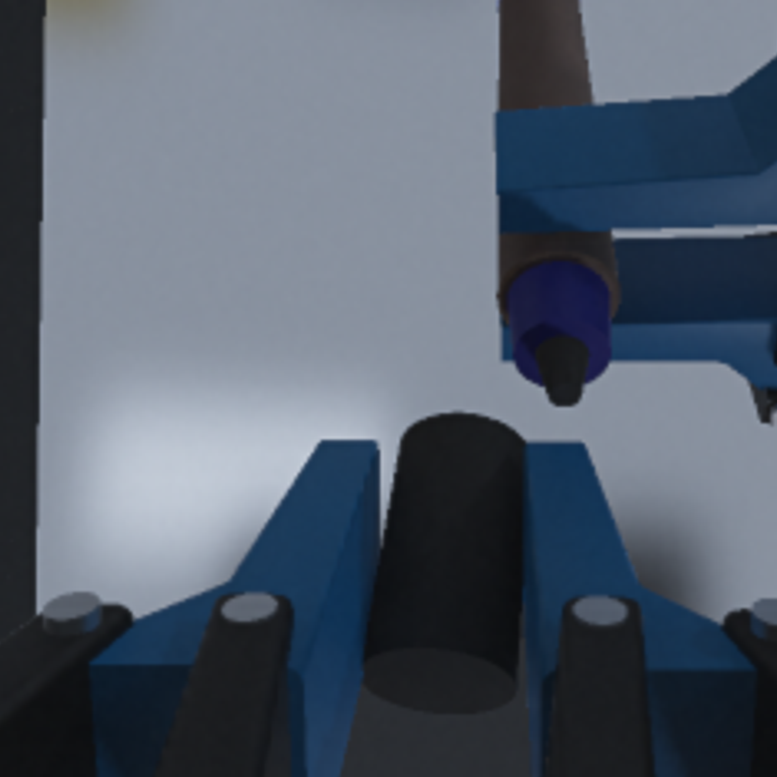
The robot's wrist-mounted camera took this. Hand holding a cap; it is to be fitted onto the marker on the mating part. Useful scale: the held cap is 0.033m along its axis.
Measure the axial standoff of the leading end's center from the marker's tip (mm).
1.2
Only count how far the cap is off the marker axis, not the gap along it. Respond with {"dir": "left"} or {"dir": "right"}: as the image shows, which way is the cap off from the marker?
{"dir": "left"}
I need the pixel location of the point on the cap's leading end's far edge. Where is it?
(468, 487)
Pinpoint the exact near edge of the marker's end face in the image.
(565, 383)
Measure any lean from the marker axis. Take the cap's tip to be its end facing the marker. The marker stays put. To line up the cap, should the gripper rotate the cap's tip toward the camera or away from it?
Rotate the tip 5° away from the camera.
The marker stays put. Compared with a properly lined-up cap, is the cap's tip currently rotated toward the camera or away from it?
The tip is rotated 5° toward the camera.
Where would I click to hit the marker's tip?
(564, 395)
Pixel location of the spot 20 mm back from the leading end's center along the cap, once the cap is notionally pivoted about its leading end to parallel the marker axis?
(460, 573)
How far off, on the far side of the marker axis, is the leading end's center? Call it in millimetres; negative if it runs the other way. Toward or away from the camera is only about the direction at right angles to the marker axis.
+10.1
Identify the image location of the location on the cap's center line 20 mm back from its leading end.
(449, 580)
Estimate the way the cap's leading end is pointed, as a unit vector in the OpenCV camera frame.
[0.08, -0.70, 0.71]
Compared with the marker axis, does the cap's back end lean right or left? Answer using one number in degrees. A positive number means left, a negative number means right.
+4
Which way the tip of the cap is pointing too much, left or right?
It points too much to the right.
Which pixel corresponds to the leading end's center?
(465, 451)
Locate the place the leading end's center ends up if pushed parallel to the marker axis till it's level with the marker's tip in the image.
(465, 444)
